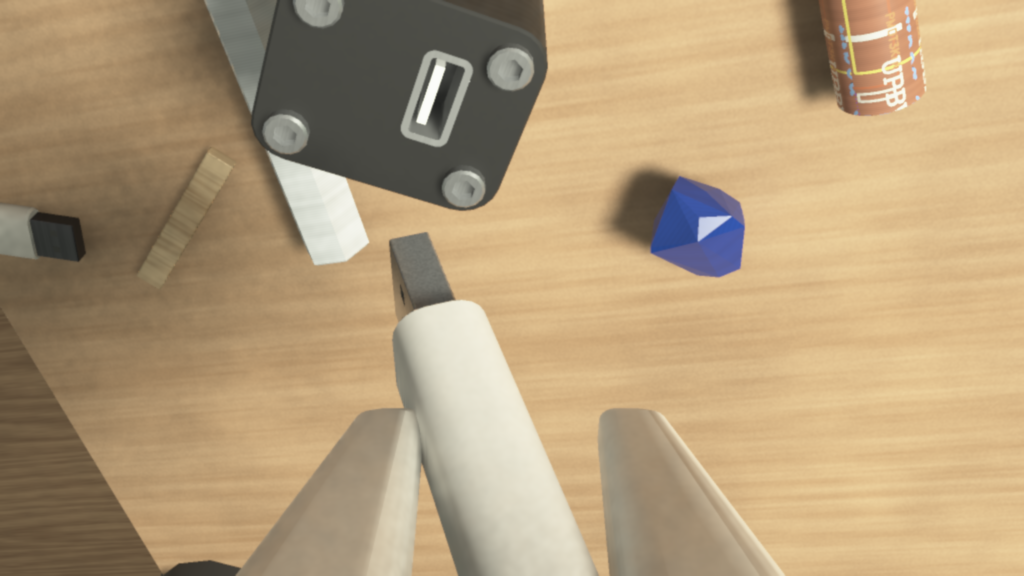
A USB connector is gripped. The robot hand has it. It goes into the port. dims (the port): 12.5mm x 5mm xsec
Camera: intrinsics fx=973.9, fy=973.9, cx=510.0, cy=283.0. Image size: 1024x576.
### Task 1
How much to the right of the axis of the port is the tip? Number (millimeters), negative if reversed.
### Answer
-0.3
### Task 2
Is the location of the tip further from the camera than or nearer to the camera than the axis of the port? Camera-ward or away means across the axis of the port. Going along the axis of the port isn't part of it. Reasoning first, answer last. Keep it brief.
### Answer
Tip at (410, 273), port at (436, 100)
Gap along the axis ≈ 39.1 mm
Pushed straight in, it lands at (432, 111)
Its miss has a component of 12.0 px further from the camera
Scale that way ≈ 6.18 px/mm
Offset = 12.0 / 6.18 = 1.9 mm
Final answer: further
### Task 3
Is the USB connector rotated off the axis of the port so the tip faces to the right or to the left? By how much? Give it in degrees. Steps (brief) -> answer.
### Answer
Tip at (410, 273)
30 mm back along its center line: (490, 485)
If it were straight, that would be at (383, 475)
The difference has a component of 109.0 px to the right
At about 10.93 px/mm, that's 109.0 / 10.93 = 10.0 mm
Its tail end leans asin(10.0 / 30) = 19° that way, so its tip points to the left
Final answer: left, 19°
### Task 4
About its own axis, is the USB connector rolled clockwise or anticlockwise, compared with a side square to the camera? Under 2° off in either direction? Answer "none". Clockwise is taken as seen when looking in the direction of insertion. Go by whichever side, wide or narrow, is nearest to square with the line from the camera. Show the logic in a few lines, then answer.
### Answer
Across its tip, its midline runs from (391, 277) to (430, 269)
Square to the camera, that would run from (392, 280) to (429, 266)
So it's rolled about 12° clockwise
Final answer: clockwise
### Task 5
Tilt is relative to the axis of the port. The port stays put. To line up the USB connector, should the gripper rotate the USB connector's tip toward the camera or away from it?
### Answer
Rotate the tip 4° away from the camera.
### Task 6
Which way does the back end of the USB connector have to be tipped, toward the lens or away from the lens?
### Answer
Toward the lens
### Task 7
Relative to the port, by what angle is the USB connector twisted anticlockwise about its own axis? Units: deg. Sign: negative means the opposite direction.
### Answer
20
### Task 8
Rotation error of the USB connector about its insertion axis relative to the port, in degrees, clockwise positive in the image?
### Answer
-20
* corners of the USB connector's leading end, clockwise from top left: (388, 237), (427, 229), (432, 305), (395, 313)
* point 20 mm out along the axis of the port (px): (426, 172)
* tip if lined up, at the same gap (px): (415, 260)
